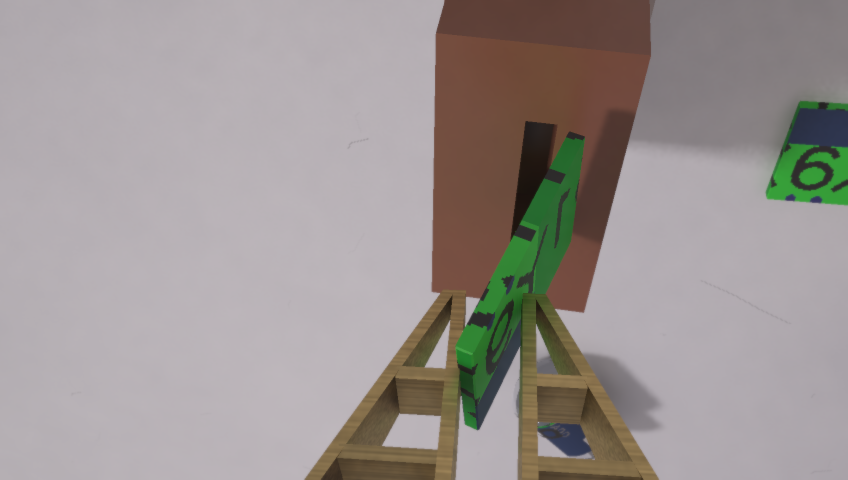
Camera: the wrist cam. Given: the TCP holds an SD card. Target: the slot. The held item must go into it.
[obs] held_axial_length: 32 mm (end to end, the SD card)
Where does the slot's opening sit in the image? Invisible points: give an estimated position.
[531, 193]
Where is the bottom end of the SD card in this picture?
[570, 190]
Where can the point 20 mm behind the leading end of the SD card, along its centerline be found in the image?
[509, 310]
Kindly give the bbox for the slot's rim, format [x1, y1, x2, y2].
[508, 120, 557, 254]
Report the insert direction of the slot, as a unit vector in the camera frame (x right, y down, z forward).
[0.16, -0.74, 0.65]
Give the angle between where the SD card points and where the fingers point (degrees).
24
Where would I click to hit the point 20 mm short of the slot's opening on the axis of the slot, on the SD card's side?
[518, 304]
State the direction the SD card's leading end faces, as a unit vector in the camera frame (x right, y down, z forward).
[0.45, -0.77, 0.44]
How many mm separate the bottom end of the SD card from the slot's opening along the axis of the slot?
3 mm
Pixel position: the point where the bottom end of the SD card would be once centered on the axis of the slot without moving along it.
[529, 210]
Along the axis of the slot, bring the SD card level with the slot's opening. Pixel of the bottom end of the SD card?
[571, 172]
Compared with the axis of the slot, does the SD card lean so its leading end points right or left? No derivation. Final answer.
Right
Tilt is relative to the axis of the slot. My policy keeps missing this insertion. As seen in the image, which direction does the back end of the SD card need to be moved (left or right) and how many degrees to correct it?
Right, 18 degrees
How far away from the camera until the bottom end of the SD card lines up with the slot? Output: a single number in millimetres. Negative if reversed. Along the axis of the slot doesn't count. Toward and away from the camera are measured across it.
5
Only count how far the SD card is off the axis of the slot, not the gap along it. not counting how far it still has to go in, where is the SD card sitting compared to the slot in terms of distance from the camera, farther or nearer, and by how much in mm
nearer, 5 mm
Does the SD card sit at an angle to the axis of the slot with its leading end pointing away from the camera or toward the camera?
Toward
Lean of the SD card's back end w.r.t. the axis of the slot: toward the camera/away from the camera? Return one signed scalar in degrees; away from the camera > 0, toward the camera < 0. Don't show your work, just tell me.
10
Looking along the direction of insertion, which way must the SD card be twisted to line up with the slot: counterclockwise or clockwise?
clockwise
